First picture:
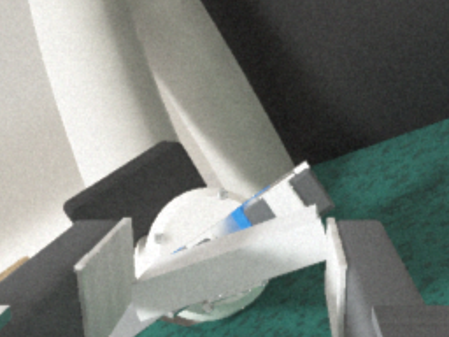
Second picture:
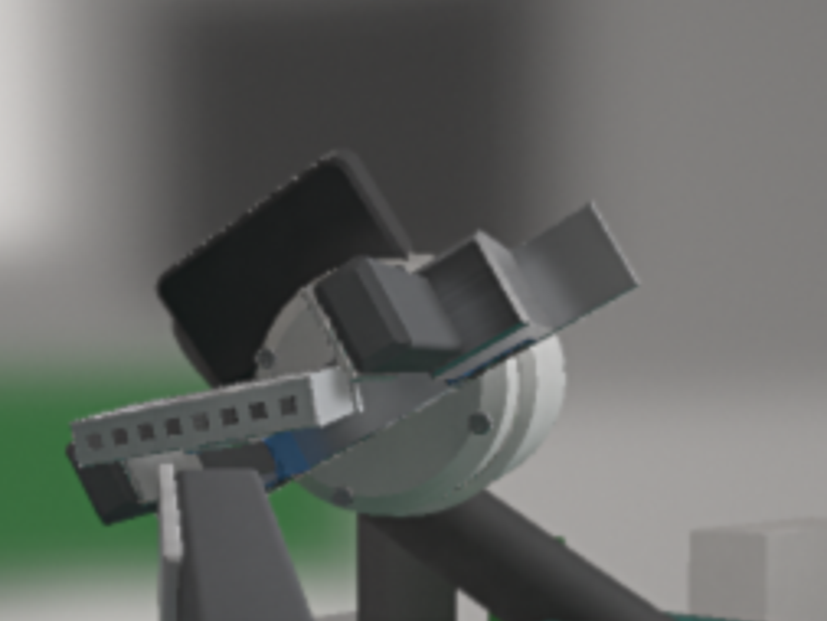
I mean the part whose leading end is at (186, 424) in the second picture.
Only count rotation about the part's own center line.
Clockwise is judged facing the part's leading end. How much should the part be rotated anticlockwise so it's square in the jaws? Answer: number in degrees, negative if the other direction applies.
20

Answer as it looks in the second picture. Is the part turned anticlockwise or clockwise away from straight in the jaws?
Clockwise
